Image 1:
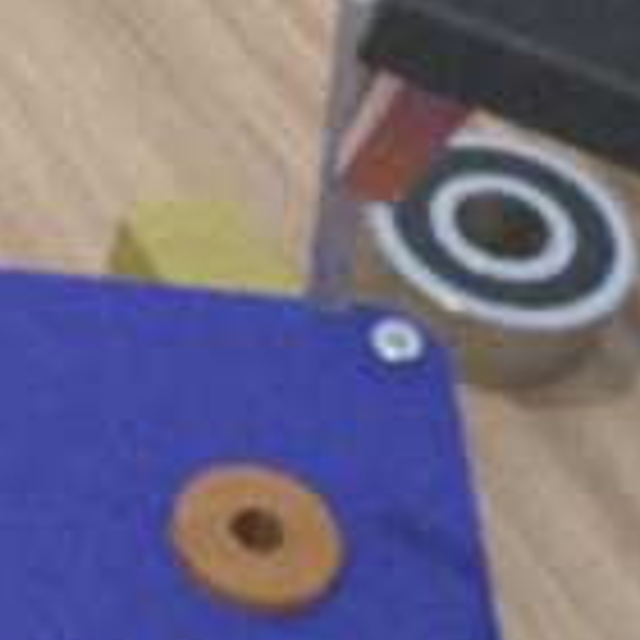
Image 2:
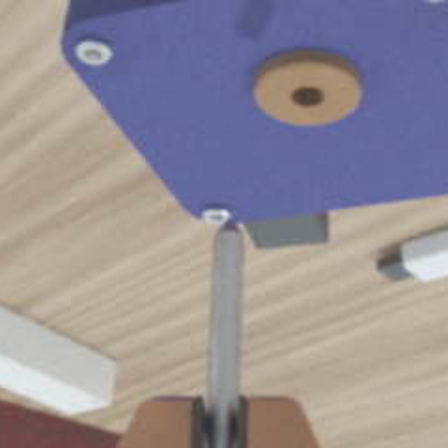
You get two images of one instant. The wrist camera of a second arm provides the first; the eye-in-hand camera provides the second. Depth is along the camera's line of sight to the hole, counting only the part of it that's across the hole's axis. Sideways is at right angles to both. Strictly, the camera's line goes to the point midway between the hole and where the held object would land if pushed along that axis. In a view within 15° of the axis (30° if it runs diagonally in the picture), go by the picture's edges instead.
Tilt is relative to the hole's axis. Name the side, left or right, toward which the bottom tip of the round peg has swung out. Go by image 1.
right
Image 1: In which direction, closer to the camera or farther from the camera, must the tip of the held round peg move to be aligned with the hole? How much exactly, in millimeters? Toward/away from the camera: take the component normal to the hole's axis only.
Closer, 10.0 mm
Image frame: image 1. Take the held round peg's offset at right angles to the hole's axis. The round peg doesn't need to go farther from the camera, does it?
No, it doesn't.
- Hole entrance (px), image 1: [258, 529]
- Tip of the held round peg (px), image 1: [327, 314]
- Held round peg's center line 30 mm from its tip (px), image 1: [358, 62]
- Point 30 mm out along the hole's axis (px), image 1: [339, 319]
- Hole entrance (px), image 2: [307, 96]
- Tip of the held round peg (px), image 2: [229, 218]
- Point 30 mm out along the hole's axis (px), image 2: [306, 293]
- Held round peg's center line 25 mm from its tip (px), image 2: [222, 421]
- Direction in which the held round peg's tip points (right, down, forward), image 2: [0.01, -0.87, 0.49]
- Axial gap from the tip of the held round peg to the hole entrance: 19.6 mm
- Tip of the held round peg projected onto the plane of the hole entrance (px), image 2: [237, 97]
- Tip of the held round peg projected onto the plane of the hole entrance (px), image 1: [276, 448]
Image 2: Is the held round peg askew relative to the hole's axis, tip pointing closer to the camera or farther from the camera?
Closer
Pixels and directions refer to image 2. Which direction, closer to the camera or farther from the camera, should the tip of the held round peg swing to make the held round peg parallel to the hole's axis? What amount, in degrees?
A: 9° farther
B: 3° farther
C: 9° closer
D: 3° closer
A
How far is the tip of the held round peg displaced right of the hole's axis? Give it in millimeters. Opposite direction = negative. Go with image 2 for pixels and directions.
-10.0
